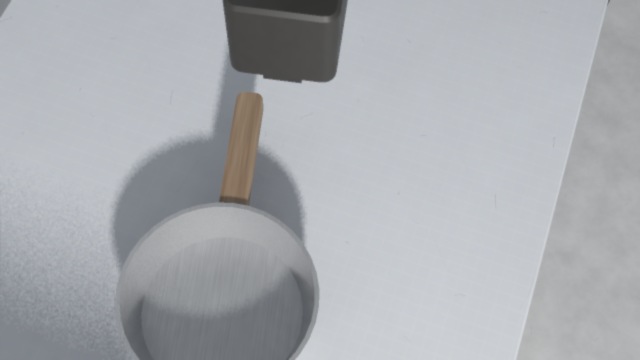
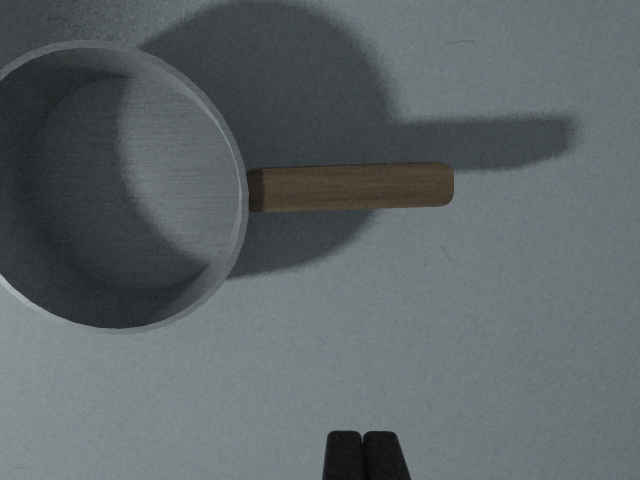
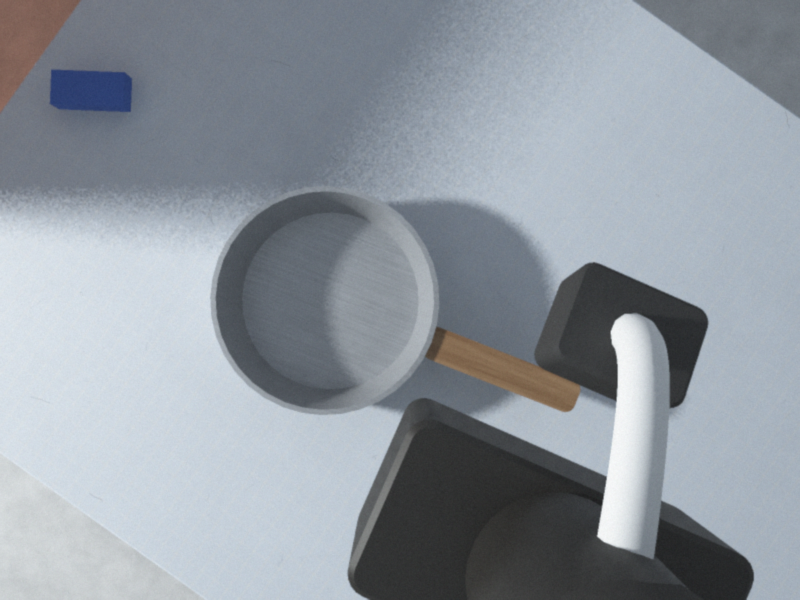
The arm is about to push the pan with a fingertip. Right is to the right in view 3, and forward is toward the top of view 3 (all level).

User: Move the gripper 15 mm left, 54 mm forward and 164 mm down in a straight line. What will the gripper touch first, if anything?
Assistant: The pan
